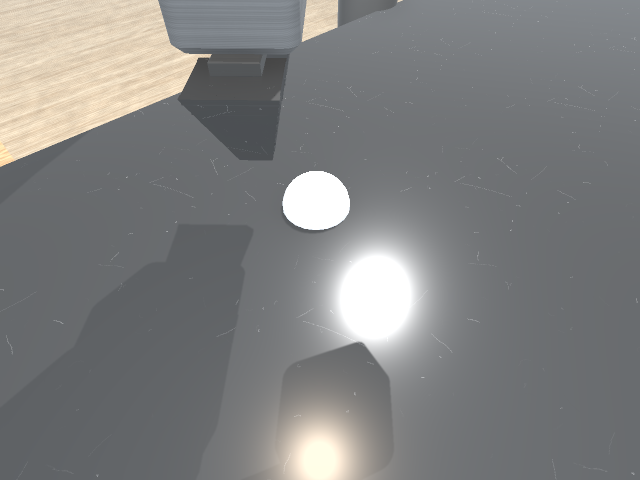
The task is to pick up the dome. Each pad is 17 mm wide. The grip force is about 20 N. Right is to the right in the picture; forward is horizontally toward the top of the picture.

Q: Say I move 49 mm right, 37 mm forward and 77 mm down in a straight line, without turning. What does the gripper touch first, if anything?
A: The dome
